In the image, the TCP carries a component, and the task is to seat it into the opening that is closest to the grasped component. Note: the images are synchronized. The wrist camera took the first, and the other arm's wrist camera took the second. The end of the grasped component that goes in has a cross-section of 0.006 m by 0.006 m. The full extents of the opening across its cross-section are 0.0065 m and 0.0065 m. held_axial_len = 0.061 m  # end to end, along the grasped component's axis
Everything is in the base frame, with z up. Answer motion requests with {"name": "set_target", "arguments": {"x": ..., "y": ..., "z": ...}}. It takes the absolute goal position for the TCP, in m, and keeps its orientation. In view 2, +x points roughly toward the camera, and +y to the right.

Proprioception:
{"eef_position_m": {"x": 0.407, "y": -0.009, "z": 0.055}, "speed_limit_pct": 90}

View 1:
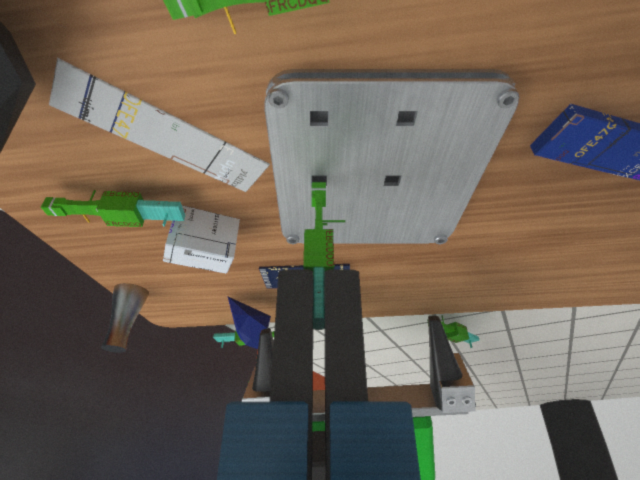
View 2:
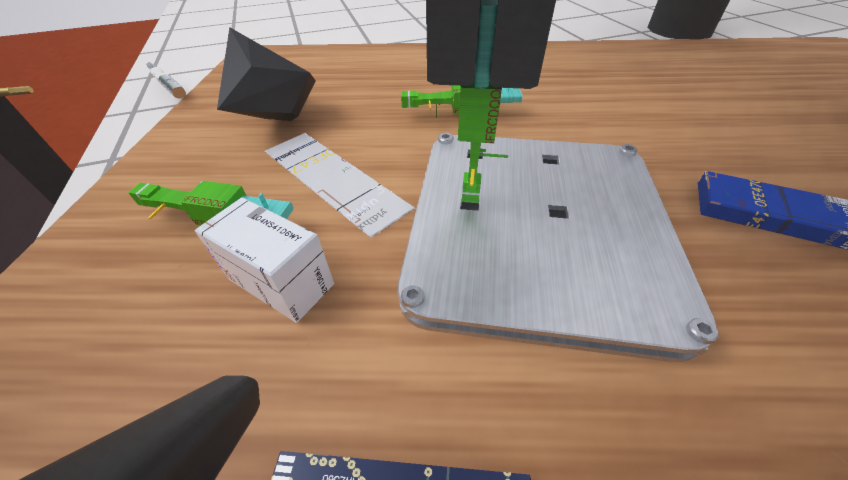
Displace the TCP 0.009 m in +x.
{"name": "set_target", "arguments": {"x": 0.416, "y": -0.009, "z": 0.055}}
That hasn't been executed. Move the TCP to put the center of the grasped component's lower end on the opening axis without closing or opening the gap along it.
{"name": "set_target", "arguments": {"x": 0.407, "y": -0.009, "z": 0.055}}
